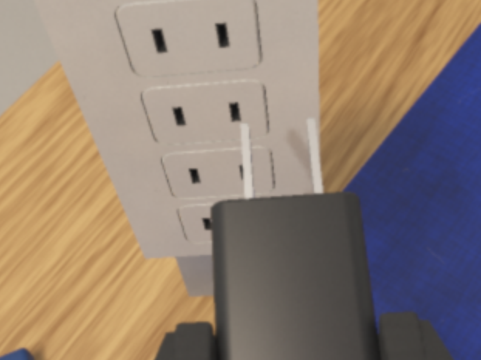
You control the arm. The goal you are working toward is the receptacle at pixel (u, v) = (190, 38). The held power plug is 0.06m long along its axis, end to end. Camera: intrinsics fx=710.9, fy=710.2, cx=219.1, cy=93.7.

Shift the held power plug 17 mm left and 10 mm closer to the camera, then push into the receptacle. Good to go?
Not yet. Swing the held power plug's tail end 14° closer to the camera, pivoting on its leading end. Then make that move, and slide it straight in.
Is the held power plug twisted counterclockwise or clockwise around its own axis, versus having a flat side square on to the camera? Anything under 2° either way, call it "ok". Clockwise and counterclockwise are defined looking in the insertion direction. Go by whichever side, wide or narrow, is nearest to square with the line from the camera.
ok
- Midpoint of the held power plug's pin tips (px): (277, 125)
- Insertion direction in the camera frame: [-0.01, -0.77, 0.63]
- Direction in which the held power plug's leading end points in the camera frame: [-0.04, -0.90, 0.44]
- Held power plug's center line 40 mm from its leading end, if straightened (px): (293, 325)
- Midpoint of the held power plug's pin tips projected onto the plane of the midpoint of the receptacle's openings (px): (273, 67)
